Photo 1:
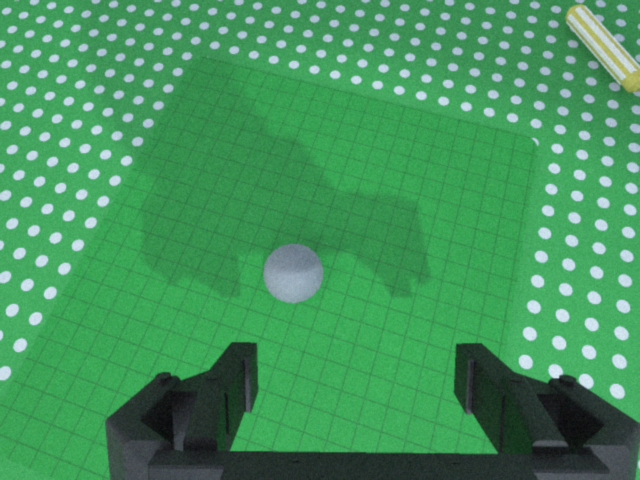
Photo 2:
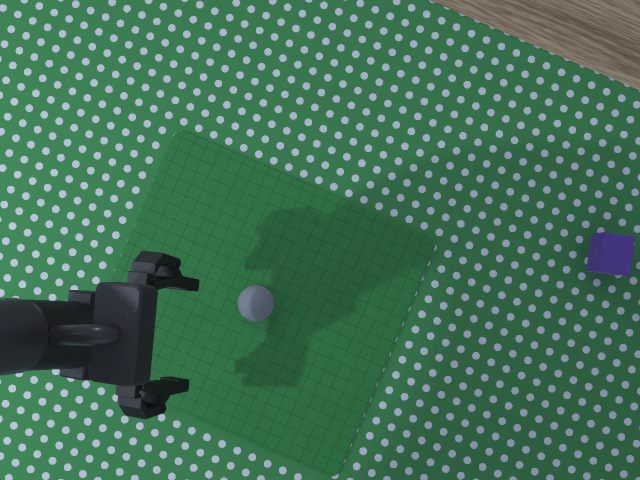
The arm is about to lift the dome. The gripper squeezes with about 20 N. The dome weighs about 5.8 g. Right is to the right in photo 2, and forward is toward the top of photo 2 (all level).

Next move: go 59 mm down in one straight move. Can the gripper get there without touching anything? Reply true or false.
false
